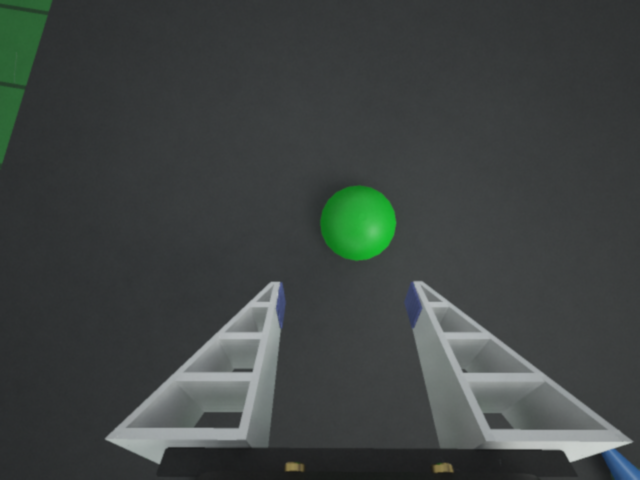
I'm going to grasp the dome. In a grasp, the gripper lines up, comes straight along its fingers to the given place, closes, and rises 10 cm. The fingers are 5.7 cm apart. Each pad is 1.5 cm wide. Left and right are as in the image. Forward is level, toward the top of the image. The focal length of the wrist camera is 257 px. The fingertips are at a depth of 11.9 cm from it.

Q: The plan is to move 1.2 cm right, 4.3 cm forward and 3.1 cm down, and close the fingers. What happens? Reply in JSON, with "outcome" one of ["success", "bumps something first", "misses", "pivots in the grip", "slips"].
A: {"outcome": "success"}

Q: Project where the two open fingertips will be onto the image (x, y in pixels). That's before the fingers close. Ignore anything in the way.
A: (312, 213) and (408, 212)
